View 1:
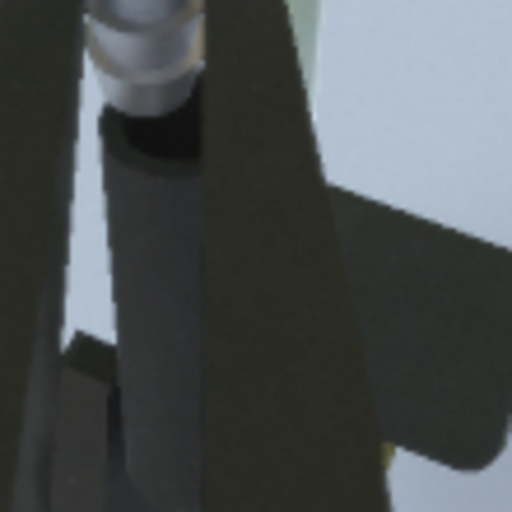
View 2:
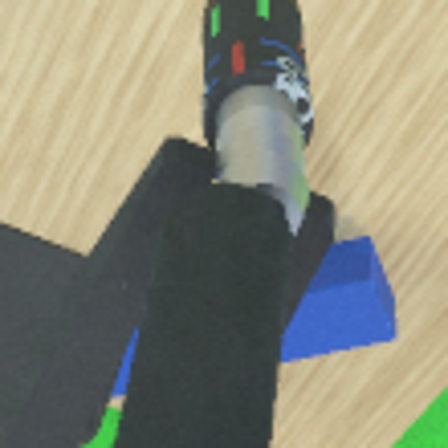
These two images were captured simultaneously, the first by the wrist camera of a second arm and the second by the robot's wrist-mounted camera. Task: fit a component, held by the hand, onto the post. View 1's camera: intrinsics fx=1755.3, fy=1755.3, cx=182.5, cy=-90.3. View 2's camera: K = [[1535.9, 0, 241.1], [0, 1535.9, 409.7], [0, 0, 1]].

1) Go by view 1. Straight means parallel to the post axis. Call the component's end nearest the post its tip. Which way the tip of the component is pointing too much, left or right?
It points too much to the left.
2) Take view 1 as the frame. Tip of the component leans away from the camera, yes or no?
Yes
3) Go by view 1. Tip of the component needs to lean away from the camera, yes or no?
No
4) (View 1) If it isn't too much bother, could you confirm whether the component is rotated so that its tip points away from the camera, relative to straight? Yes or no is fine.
Yes
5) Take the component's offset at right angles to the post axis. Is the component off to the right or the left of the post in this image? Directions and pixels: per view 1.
The right
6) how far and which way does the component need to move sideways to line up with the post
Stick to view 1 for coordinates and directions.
3 mm left
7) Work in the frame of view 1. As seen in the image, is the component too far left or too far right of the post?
Too far right
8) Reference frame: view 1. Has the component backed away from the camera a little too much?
No
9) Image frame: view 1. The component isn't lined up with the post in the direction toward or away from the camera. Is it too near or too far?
Too near
